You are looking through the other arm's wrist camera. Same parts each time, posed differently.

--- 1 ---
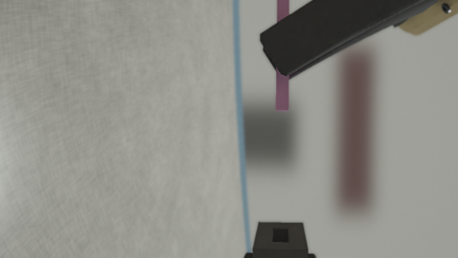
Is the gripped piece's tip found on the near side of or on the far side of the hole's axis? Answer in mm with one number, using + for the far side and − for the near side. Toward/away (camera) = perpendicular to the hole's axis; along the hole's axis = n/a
0.0
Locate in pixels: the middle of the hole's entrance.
(280, 234)
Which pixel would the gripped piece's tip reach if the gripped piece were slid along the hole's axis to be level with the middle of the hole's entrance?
(280, 234)

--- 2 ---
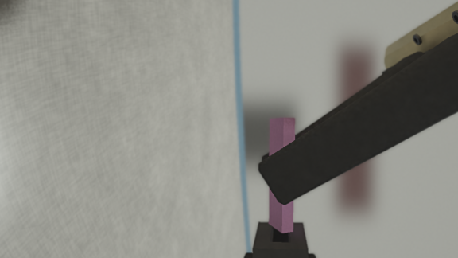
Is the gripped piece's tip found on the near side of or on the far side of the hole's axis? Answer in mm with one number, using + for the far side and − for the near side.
-0.1
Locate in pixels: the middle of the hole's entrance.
(280, 234)
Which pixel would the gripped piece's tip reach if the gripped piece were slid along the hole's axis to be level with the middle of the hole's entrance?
(280, 234)

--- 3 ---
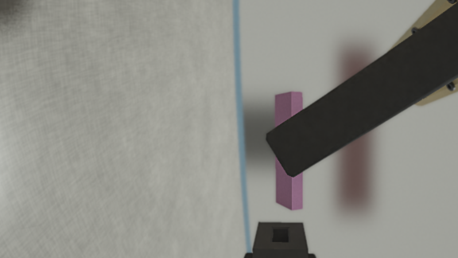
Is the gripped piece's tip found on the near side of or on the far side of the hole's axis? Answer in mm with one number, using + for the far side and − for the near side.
-0.9
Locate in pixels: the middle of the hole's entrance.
(280, 234)
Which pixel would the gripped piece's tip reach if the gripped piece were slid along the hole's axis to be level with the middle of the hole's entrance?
(288, 235)

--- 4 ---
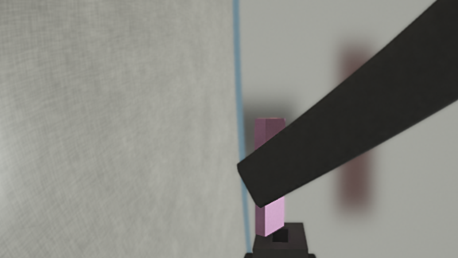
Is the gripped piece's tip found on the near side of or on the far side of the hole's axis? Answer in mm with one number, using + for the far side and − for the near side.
-2.2
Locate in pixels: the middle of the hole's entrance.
(280, 234)
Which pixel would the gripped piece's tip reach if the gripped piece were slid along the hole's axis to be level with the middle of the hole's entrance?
(269, 236)

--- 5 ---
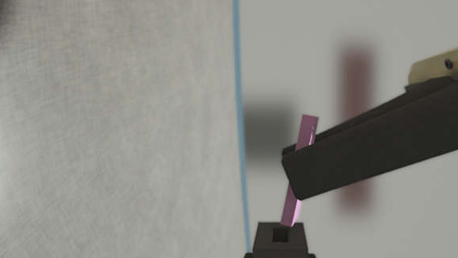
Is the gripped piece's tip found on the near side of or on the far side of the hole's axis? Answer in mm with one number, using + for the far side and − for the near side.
3.3
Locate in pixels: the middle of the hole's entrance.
(280, 234)
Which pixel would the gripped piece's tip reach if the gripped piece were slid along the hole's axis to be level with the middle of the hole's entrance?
(289, 230)

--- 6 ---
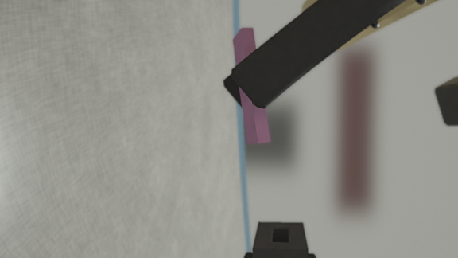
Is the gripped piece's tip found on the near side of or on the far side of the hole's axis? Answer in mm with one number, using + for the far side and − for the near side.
0.0
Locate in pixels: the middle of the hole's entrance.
(280, 234)
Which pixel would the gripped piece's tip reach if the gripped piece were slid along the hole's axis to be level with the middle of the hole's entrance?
(258, 233)

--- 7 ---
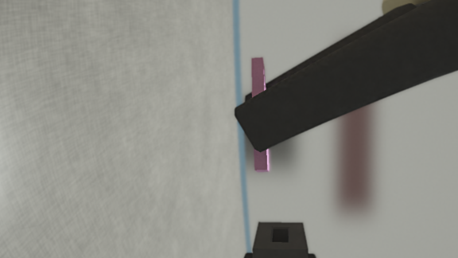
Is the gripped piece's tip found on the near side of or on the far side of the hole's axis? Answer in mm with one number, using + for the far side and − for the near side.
-1.8
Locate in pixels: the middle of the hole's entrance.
(280, 234)
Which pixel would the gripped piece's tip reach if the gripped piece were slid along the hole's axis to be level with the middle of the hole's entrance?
(262, 235)
